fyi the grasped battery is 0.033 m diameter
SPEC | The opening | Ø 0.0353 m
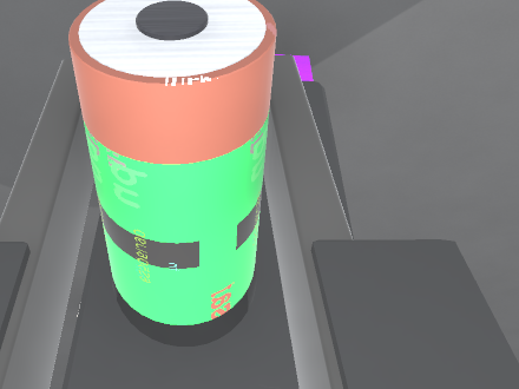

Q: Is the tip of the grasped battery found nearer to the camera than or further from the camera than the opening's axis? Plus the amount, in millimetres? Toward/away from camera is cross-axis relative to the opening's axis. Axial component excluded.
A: nearer, 1.0 mm

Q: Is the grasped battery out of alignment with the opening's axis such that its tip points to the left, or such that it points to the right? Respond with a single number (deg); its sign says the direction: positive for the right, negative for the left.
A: 4

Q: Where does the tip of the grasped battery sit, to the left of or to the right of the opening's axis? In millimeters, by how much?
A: left, 0.5 mm

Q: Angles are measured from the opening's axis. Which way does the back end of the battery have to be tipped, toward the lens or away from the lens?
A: Toward the lens

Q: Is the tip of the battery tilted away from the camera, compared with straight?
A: No
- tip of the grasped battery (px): (182, 255)
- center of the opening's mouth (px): (184, 268)
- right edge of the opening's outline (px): (256, 273)
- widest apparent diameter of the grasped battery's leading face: 143 px
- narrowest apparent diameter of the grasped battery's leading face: 125 px
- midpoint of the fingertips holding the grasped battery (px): (178, 91)
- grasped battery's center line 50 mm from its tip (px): (174, 79)
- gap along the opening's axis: 8.6 mm
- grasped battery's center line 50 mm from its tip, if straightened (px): (190, 109)
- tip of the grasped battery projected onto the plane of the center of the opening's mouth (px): (181, 272)
